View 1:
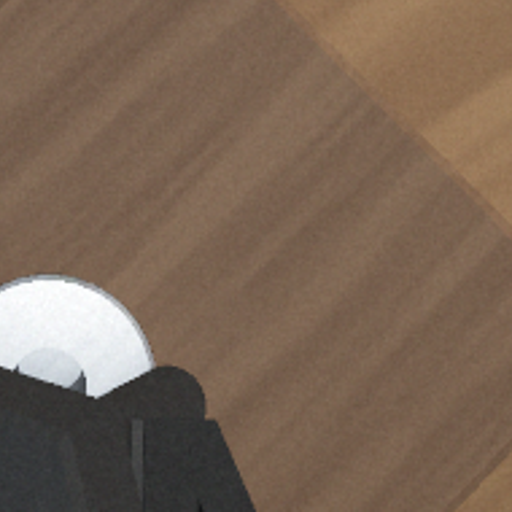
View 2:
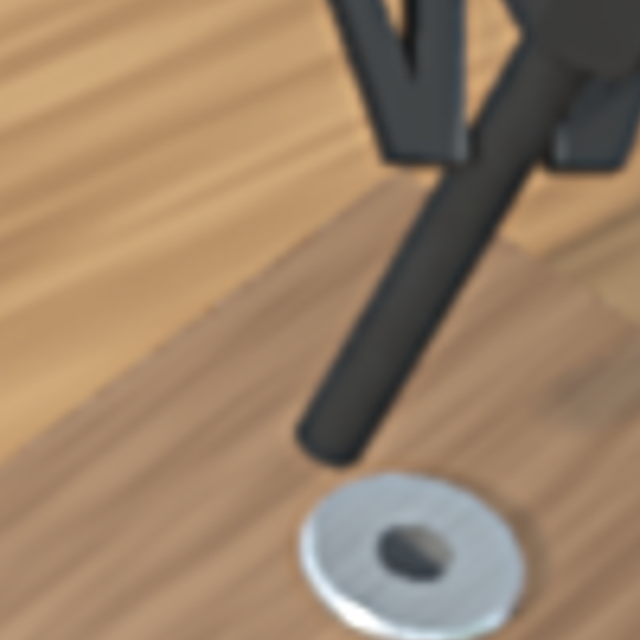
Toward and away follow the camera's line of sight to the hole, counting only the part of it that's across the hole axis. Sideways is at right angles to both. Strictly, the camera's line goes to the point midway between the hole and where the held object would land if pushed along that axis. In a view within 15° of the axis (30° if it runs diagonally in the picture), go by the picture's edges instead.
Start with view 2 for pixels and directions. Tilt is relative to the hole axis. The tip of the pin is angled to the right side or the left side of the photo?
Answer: It is angled to the left side.
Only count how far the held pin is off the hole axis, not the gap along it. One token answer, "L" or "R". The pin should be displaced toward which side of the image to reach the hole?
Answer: R
